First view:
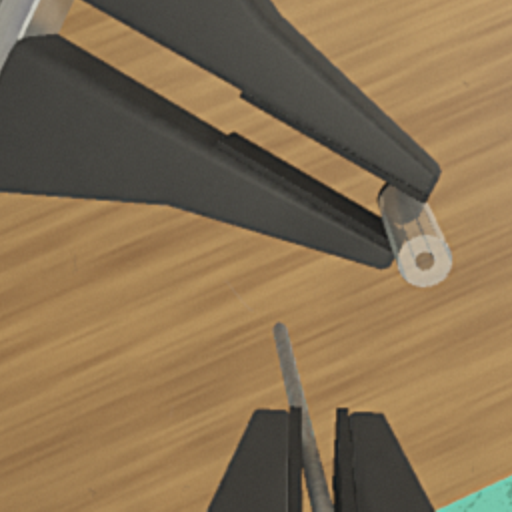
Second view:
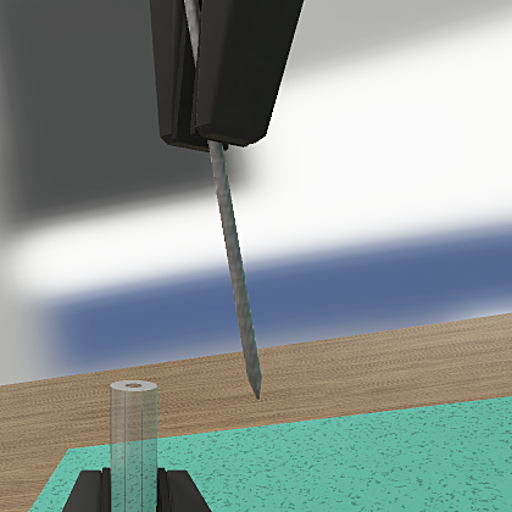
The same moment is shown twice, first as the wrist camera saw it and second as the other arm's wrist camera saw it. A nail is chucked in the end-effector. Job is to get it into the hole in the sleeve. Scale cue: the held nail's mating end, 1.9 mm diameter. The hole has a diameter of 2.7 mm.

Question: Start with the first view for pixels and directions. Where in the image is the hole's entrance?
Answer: [424, 261]
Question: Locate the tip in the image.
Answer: [278, 322]
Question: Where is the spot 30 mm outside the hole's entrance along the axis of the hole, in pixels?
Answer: [473, 383]
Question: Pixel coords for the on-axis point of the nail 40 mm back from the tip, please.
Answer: [313, 472]
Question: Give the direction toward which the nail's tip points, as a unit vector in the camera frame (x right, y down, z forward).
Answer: [-0.11, -0.04, 0.99]
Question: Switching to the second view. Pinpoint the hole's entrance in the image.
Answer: [133, 385]
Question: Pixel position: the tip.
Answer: [258, 399]
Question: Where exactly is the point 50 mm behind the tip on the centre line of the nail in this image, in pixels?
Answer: [196, 32]
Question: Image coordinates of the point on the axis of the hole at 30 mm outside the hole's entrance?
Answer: [133, 194]
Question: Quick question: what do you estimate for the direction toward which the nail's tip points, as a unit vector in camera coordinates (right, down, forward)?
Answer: [0.16, 0.99, -0.04]
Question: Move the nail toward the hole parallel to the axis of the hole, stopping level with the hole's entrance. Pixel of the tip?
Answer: [258, 410]
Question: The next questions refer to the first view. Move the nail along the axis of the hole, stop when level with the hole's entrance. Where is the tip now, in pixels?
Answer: [277, 317]
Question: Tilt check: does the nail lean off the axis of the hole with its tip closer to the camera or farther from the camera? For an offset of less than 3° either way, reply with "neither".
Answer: farther
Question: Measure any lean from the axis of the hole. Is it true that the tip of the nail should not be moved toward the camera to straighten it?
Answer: No
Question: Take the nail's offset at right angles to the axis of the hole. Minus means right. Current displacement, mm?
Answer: 21.0 mm
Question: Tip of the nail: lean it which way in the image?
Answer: Right
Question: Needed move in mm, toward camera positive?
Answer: 3.6 mm
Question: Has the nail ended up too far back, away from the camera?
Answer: Yes
